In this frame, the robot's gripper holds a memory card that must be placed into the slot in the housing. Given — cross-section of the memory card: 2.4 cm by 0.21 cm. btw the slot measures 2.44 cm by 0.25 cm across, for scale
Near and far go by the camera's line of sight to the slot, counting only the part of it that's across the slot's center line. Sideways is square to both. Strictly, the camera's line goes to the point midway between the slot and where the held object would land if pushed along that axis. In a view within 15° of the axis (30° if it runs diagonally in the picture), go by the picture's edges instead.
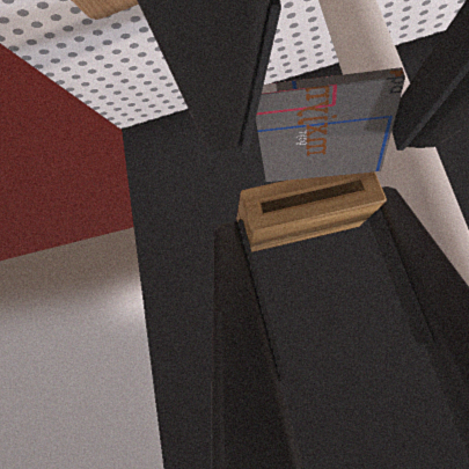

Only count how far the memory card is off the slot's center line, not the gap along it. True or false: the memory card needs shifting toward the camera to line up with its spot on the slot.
True

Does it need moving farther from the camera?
No.

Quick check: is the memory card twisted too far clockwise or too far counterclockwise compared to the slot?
clockwise

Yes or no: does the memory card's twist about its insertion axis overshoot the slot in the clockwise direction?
Yes

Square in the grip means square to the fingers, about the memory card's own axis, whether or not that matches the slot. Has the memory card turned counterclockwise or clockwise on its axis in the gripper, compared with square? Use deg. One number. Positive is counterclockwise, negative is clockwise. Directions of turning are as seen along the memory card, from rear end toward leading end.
-1

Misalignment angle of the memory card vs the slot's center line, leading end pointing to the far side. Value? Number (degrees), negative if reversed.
-1

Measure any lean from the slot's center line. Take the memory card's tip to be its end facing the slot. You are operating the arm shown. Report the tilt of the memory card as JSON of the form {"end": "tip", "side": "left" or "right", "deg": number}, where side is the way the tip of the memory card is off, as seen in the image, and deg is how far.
{"end": "tip", "side": "right", "deg": 12}

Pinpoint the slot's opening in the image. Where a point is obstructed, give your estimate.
[313, 195]

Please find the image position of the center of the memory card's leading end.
[321, 172]

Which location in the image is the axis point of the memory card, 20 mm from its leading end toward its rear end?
[324, 121]

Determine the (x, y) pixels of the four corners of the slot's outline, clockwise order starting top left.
[260, 202], [361, 178], [365, 188], [263, 212]

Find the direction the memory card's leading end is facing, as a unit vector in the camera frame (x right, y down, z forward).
[0.19, 0.54, 0.82]

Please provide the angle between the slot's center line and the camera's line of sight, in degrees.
21

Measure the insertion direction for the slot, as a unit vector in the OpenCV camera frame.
[0.03, 0.44, 0.90]

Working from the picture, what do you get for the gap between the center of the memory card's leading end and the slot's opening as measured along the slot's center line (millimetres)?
9

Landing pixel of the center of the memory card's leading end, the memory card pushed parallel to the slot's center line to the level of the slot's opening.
[313, 187]
